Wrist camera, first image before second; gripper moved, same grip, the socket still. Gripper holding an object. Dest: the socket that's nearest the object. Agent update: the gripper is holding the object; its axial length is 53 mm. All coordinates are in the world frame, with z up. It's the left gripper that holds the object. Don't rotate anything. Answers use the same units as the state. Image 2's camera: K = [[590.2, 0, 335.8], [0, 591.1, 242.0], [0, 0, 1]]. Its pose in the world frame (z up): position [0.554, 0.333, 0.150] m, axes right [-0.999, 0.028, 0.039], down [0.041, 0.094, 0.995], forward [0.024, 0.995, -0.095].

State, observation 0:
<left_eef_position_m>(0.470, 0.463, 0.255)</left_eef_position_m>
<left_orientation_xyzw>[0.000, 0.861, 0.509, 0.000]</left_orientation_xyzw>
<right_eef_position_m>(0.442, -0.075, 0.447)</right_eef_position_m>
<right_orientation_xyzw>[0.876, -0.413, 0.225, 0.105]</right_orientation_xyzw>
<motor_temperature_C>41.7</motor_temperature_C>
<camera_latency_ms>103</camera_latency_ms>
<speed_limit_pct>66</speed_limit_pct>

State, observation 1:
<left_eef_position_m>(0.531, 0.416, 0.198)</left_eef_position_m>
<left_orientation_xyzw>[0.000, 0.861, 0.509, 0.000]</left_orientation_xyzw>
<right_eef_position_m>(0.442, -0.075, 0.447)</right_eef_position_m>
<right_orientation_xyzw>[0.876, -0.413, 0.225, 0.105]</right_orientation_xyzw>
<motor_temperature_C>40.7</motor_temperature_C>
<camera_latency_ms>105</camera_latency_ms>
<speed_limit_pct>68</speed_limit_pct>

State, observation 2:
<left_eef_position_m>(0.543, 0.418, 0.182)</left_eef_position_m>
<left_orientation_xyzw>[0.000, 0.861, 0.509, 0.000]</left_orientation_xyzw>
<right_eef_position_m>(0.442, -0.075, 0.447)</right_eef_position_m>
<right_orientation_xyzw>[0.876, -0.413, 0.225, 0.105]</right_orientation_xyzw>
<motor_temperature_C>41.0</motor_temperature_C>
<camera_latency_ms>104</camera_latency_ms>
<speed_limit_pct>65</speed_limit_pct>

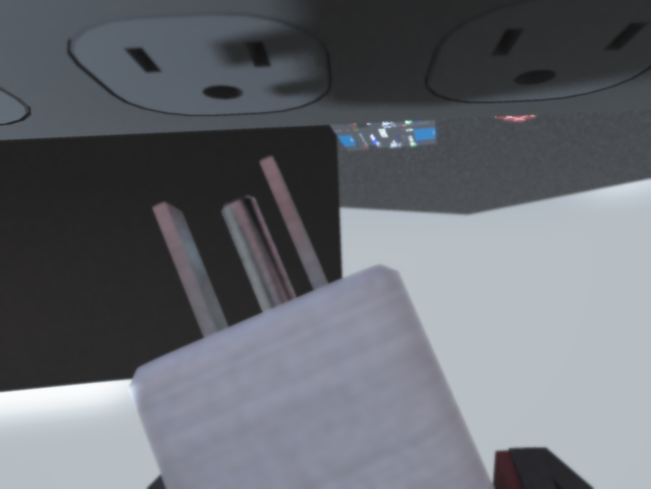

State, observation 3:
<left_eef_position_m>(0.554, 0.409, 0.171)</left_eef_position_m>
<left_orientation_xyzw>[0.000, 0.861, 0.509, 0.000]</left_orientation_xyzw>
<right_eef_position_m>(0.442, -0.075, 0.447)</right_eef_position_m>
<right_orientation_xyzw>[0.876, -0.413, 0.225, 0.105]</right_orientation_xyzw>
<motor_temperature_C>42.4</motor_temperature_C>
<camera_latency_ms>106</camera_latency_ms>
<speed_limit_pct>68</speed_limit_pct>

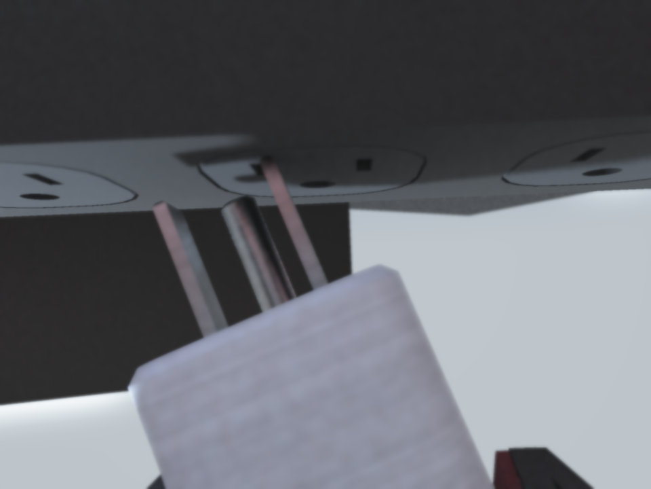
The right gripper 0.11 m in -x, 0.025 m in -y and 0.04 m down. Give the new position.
(0.332, -0.100, 0.407)
